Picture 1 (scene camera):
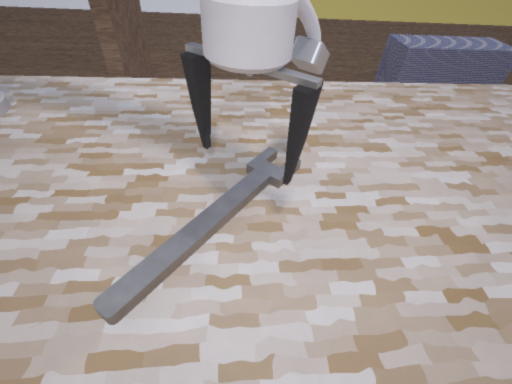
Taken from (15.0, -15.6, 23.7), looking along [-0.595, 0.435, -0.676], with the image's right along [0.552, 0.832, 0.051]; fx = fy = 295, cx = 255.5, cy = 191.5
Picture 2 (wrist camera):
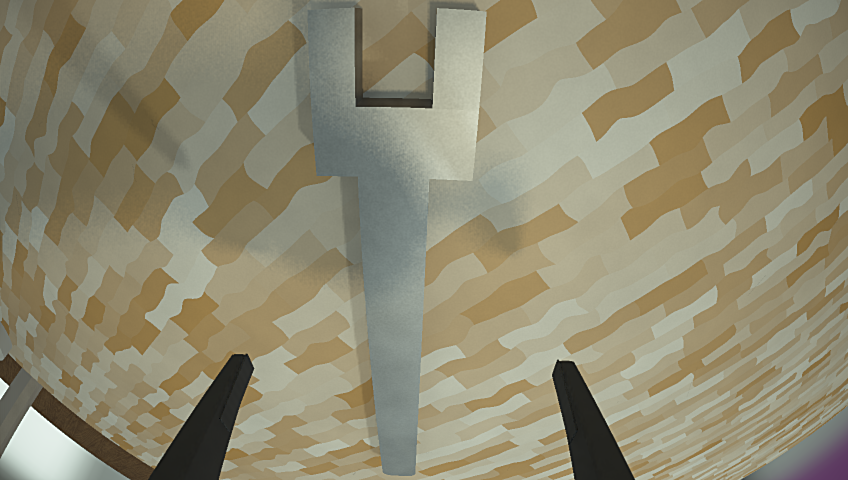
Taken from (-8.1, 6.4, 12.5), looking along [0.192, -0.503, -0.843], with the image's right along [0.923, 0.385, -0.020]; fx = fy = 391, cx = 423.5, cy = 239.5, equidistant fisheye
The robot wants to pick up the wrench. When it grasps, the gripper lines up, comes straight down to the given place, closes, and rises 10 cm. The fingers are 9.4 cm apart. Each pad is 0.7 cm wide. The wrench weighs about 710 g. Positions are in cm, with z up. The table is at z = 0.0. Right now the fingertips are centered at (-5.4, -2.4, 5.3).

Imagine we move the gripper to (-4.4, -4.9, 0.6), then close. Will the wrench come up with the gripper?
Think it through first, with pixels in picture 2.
Open fingertips: (300, 320) and (514, 323)
Their height above the table: 0.6 cm
Way in: clear.
The fingers overlap it by 0.7 cm from their tips.
Width at the pads: 2.2 cm
Once gripped, the pads press on it head-on.
Weight: about 710 g
Center of mass: (396, 325), 0.1 cm horizontally from the middle of where it's gripped
The pads can hold that.
Answer: Yes.

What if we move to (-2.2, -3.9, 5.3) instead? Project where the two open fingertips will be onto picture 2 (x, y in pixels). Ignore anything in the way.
(333, 413) and (595, 407)

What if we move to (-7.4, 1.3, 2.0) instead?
(241, 196) and (540, 193)

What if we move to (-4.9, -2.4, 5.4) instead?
(262, 369) and (566, 373)

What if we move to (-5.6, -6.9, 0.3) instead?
(271, 334) and (468, 340)

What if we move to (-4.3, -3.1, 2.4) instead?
(299, 323) and (549, 324)

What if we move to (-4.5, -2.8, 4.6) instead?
(279, 362) and (561, 365)
